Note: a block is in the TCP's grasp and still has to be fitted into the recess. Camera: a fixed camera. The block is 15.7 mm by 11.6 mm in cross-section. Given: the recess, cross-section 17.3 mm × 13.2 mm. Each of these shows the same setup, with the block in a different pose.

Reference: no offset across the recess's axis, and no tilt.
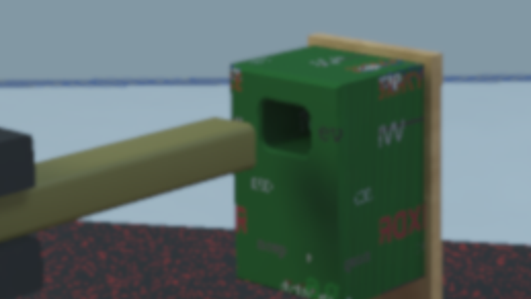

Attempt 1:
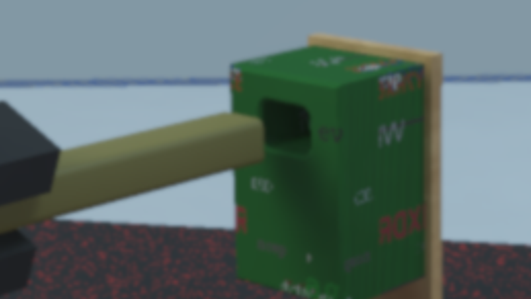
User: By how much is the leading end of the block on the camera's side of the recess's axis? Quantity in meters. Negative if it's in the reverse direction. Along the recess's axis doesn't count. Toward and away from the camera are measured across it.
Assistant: -0.004

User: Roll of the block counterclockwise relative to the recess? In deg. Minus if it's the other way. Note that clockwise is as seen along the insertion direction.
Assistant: 0

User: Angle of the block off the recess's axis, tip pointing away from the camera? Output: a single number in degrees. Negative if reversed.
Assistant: -2

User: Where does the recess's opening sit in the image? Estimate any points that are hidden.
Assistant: (284, 128)

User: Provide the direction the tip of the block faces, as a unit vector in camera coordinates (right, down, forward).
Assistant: [0.64, -0.23, 0.74]

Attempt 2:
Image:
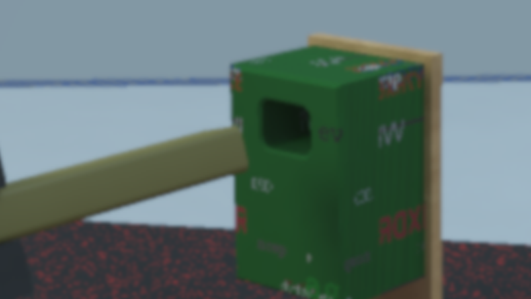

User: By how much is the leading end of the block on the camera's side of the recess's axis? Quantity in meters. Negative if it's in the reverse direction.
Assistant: 0.004

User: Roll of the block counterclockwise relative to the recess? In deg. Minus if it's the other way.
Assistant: 15

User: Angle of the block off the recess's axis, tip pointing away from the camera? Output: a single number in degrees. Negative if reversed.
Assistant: -2

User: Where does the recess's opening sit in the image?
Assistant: (284, 128)

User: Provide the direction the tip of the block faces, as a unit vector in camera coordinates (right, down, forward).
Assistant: [0.64, -0.24, 0.73]

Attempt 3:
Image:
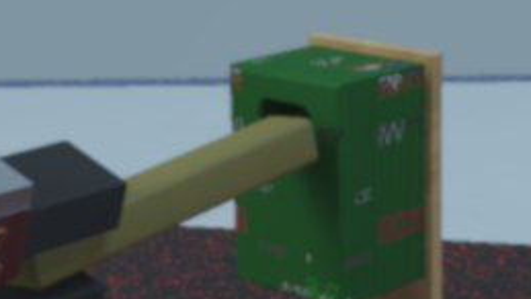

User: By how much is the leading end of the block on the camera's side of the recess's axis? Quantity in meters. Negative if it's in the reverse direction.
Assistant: 0.007

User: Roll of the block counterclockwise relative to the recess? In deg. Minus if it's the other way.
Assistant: 6

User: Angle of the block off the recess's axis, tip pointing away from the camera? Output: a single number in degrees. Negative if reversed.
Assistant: -2

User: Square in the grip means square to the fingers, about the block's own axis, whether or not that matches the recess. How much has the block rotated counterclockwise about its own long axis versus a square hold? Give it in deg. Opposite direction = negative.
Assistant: 26

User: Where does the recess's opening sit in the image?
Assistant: (284, 128)

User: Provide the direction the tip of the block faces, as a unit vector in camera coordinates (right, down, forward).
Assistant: [0.60, -0.34, 0.72]

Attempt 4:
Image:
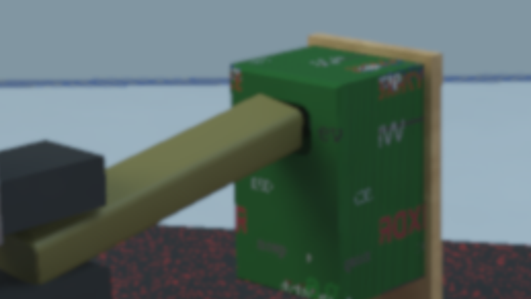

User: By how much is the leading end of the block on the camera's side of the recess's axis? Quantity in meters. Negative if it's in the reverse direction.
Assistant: 0.001

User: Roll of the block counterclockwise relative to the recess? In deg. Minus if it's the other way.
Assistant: -12

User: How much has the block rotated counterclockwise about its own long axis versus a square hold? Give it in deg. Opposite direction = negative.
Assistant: -11

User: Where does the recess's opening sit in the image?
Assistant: (284, 128)

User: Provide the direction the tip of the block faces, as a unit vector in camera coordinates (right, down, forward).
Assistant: [0.57, -0.38, 0.72]

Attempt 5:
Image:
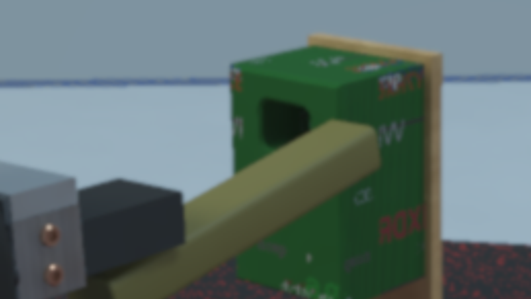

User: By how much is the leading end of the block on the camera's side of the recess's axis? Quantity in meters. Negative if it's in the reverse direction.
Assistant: 0.025

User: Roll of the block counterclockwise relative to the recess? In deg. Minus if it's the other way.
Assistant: 1

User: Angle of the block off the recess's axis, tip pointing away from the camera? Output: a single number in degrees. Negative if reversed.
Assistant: -2

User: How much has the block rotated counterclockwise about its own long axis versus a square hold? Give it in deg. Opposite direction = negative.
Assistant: -1

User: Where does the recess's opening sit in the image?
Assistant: (284, 128)

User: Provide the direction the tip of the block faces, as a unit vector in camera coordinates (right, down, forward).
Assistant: [0.58, -0.41, 0.70]

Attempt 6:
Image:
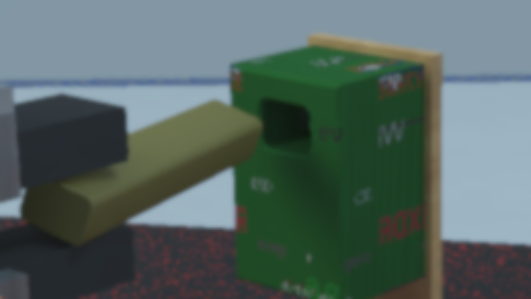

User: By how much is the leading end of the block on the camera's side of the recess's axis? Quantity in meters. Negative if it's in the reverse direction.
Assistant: -0.004

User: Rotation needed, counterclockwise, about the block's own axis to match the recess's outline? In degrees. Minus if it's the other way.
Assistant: 20

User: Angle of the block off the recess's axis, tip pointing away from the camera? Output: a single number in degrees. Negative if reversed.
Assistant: 21

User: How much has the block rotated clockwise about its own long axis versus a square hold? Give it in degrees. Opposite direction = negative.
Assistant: 20

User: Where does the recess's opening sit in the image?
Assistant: (284, 128)

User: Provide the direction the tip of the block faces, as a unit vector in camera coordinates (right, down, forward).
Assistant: [0.27, -0.24, 0.93]

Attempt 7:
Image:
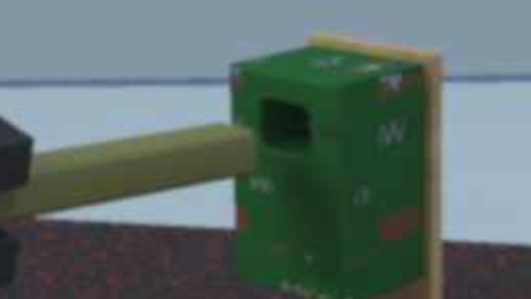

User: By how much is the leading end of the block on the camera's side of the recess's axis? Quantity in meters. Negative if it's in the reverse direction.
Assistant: -0.002

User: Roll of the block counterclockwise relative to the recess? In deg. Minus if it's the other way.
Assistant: 0

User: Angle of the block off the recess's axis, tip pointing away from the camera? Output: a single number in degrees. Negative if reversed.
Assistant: -5

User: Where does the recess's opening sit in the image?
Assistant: (284, 128)

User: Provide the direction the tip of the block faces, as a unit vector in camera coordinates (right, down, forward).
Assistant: [0.69, -0.18, 0.70]
